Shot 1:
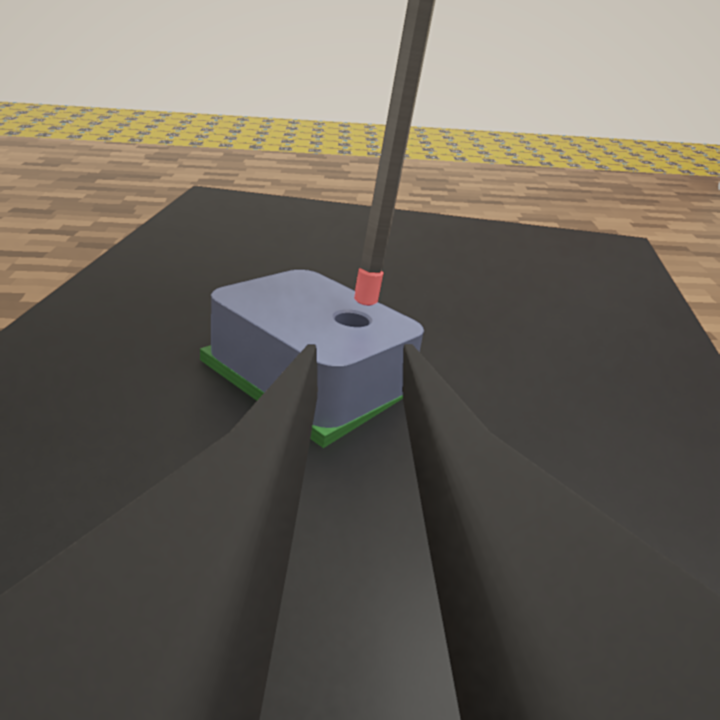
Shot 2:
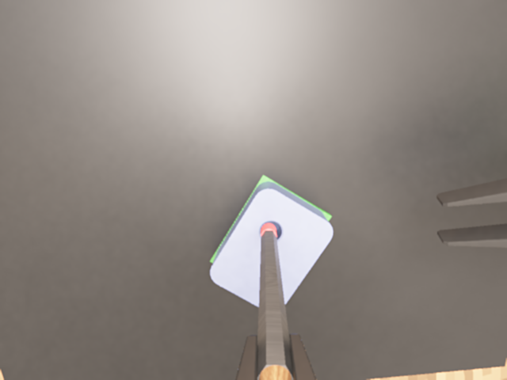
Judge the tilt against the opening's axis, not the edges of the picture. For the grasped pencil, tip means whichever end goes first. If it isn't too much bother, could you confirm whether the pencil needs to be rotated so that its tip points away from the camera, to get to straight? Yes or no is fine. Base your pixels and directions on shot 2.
No
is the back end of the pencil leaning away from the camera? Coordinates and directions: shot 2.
no
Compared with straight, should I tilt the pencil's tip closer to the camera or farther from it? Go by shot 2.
Closer to the camera.
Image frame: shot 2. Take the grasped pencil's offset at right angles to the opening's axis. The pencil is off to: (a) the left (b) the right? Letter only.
a
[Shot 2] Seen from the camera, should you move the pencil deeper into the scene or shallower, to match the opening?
Deeper
